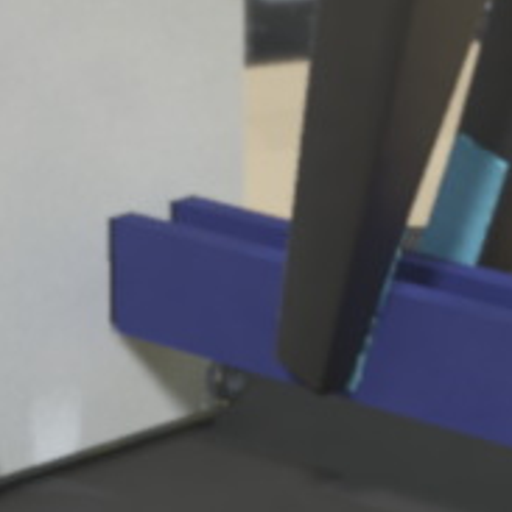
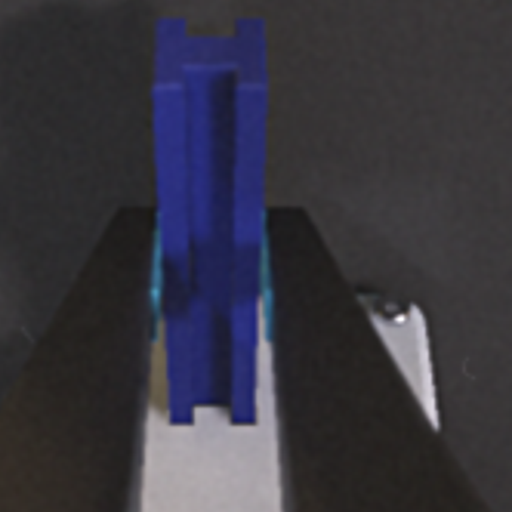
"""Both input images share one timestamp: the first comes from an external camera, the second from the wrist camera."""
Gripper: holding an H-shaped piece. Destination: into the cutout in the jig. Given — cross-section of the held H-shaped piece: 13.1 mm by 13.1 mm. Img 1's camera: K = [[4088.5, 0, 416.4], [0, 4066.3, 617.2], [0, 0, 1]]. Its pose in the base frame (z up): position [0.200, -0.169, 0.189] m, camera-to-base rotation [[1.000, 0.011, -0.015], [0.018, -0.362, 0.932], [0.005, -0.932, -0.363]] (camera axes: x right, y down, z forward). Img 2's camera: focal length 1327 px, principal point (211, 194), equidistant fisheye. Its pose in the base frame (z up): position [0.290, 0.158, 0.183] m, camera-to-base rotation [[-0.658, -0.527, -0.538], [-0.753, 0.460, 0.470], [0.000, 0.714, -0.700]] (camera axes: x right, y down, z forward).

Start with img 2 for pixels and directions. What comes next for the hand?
It's lined up and straight, so guide it straight in.
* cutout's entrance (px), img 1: (153, 264)
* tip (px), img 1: (154, 262)
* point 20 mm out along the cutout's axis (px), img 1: (283, 300)
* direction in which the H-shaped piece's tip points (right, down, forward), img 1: [-0.74, -0.25, 0.62]
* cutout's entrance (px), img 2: (212, 389)
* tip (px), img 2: (212, 390)
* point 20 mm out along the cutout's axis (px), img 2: (212, 308)
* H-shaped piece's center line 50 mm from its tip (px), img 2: (210, 158)
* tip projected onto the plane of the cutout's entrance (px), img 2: (212, 391)
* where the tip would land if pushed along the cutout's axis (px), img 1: (152, 262)
